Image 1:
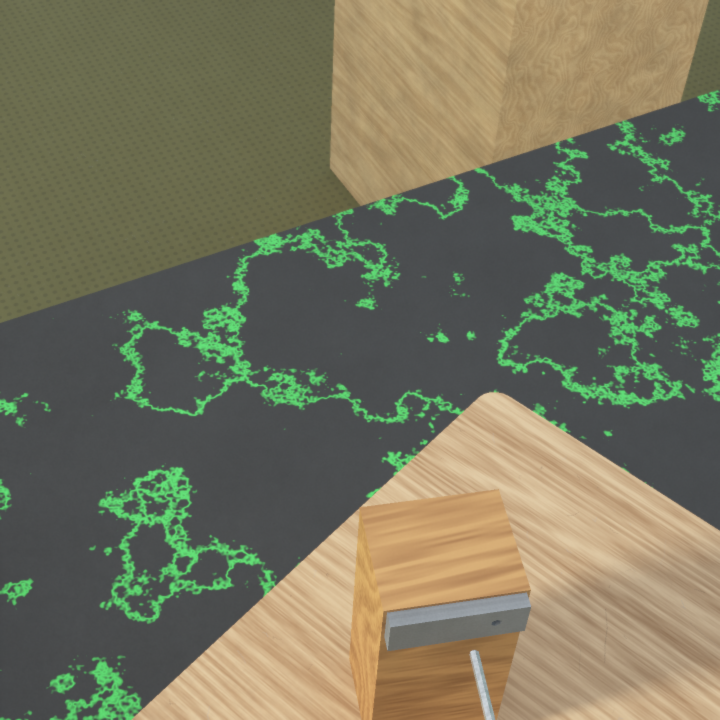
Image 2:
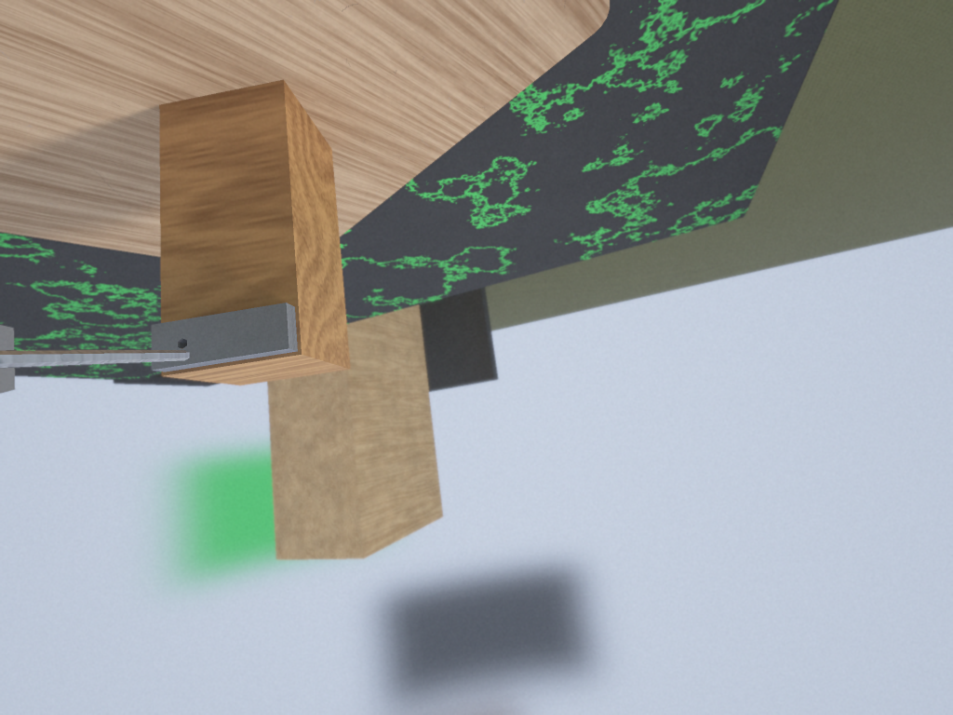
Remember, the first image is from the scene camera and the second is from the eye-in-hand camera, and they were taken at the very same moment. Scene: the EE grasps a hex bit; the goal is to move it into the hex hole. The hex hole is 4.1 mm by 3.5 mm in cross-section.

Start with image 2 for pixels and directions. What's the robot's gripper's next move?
Tilt the hex bit's tail end 8° toward the top of the picture and 7° to the far side, pivoting on its tip. Twist it 7° counterclockwise, as seen from its tail end. Move the hex bit 4 mm toward the top of the picture and 15 mm to the far side. Then push it straight in.
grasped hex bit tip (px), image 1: (473,652)
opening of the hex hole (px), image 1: (496,622)
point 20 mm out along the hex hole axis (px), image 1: (511,672)
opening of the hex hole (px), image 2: (182,343)
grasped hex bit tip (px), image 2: (185,355)
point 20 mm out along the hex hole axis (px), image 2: (132,332)
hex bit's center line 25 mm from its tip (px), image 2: (119,356)
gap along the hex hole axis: 15 mm
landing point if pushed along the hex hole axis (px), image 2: (217,361)
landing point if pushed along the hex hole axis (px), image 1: (463,615)
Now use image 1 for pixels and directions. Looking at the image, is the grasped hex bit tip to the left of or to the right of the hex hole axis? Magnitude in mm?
10 mm left
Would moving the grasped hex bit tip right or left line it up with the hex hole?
right
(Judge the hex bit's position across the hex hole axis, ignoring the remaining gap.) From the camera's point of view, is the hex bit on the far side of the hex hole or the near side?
The near side
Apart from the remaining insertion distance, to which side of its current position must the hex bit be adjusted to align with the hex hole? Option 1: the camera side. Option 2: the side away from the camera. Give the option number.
2
